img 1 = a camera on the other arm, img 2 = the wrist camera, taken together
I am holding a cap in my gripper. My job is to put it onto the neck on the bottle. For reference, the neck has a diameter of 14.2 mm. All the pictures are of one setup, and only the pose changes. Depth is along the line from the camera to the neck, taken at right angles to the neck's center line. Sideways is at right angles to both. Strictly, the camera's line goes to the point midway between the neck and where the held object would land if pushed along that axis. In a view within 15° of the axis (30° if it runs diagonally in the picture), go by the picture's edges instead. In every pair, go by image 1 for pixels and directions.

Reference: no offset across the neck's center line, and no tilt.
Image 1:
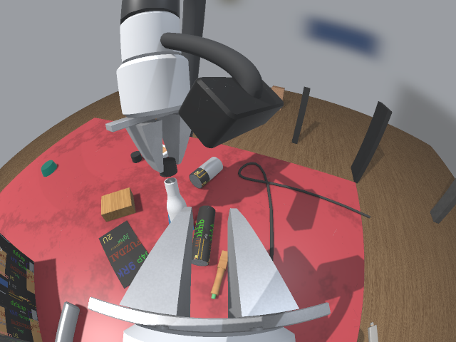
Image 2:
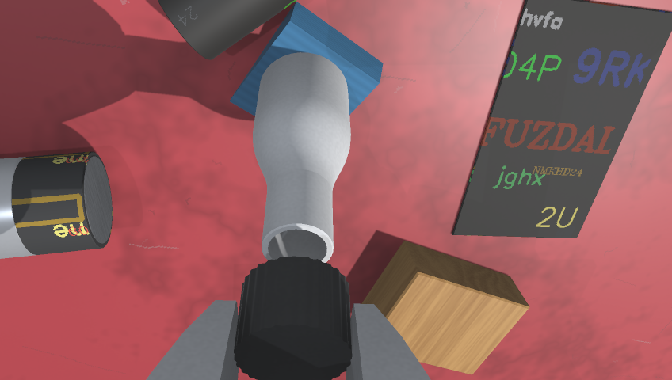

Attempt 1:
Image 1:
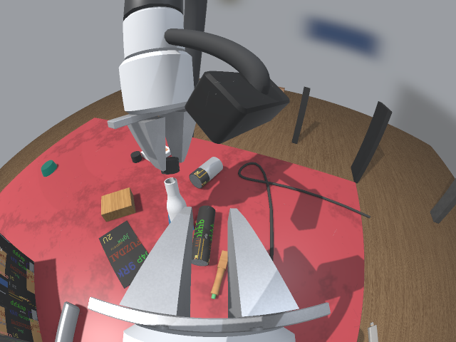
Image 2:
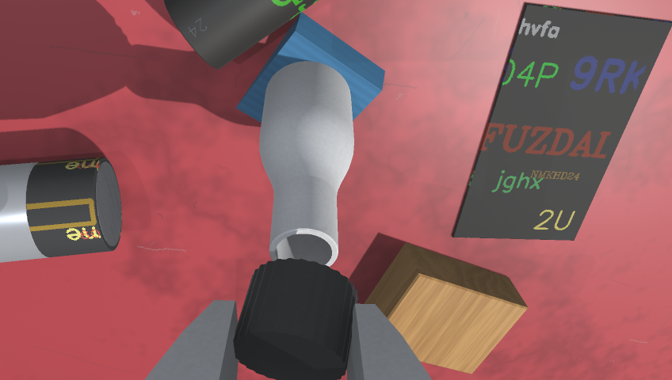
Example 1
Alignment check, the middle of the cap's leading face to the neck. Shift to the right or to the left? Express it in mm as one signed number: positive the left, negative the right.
2.1
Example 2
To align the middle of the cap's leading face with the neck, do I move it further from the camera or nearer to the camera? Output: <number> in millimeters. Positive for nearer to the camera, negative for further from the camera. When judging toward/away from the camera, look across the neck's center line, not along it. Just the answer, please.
-4.1
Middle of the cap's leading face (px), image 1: (170, 171)

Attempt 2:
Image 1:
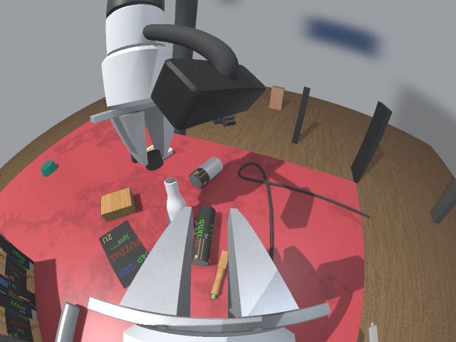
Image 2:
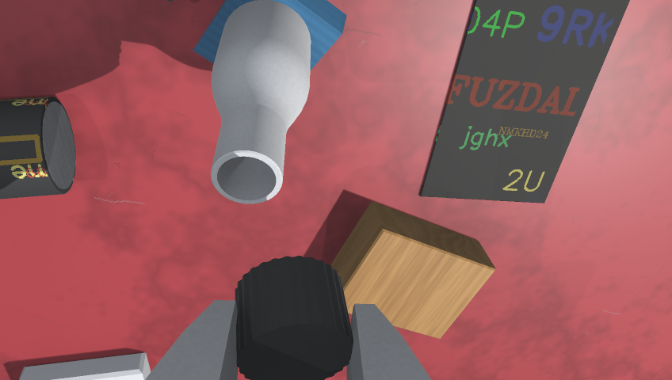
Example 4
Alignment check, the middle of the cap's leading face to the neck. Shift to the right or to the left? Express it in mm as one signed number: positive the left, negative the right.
-12.6
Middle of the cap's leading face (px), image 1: (155, 165)

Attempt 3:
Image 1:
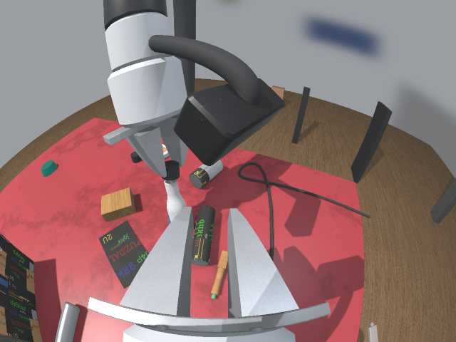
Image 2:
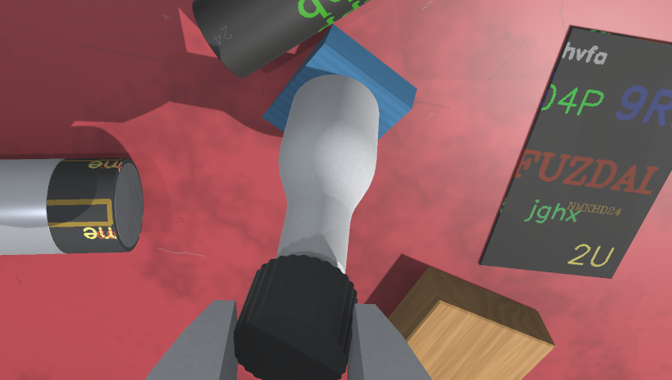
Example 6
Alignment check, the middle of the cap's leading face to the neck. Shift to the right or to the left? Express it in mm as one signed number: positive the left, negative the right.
1.5
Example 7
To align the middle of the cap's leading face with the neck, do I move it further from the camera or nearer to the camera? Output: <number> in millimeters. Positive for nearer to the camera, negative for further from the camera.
-2.6
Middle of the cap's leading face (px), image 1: (170, 175)

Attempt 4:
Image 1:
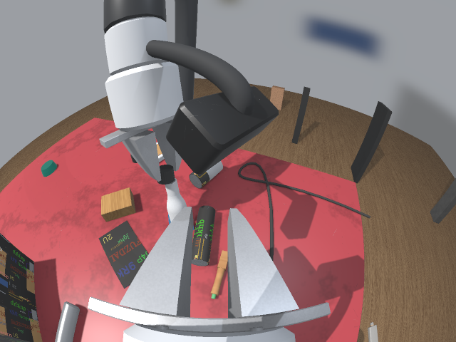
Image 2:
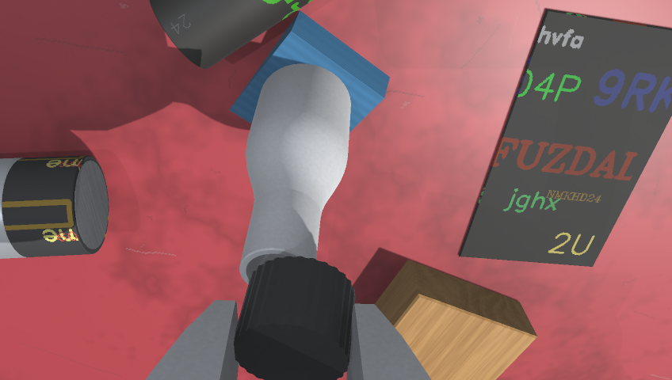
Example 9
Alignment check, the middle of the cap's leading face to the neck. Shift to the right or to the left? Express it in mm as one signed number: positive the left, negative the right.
-4.5
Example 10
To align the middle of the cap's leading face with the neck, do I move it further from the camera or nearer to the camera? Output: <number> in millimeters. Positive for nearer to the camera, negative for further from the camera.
-2.5
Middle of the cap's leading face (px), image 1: (166, 180)
